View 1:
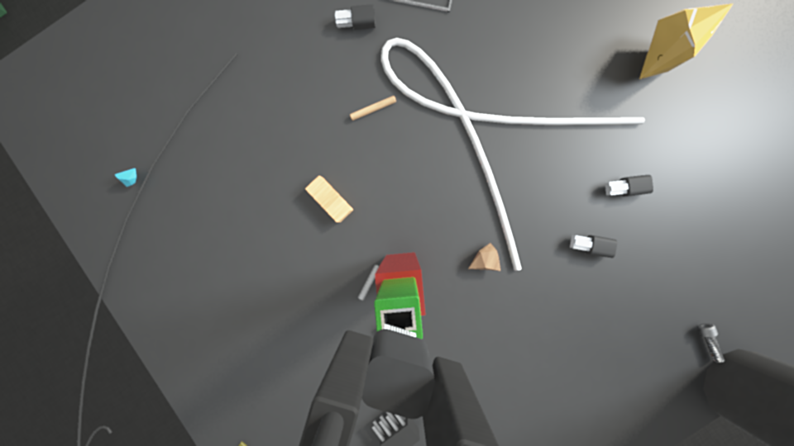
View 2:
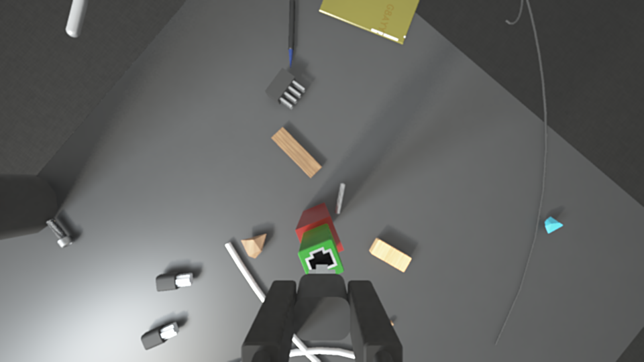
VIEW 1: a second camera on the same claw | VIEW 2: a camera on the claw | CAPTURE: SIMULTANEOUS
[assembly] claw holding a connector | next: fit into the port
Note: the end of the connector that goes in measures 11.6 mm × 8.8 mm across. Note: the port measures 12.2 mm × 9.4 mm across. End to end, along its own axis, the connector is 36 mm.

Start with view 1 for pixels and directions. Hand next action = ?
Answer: Turn the connector 22° counterclockwise, as seen from its rear end. Then push it straight in.
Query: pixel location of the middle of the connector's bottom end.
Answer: (397,337)
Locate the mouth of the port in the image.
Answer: (398,320)
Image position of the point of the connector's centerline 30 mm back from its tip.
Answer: (397,375)
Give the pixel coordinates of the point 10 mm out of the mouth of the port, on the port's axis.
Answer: (397,327)
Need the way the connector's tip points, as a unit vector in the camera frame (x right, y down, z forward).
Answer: [0.00, 0.00, 1.00]
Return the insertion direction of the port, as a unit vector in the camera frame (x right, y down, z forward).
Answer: [0.02, 0.01, 1.00]
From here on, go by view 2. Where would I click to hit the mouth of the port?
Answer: (321,262)
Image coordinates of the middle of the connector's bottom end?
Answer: (321,276)
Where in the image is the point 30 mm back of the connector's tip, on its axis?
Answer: (321,309)
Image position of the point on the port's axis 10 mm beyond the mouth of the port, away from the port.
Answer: (321,268)
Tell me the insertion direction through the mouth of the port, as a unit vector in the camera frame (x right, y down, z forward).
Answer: [-0.03, 0.00, 1.00]
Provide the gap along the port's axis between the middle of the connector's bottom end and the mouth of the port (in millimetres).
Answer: 21.4 mm
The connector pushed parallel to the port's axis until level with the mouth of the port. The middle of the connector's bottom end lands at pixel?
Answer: (320,262)
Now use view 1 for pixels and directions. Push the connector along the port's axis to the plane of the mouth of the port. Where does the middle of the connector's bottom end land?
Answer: (398,320)
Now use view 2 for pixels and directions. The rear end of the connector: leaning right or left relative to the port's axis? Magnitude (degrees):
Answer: Left, 1°
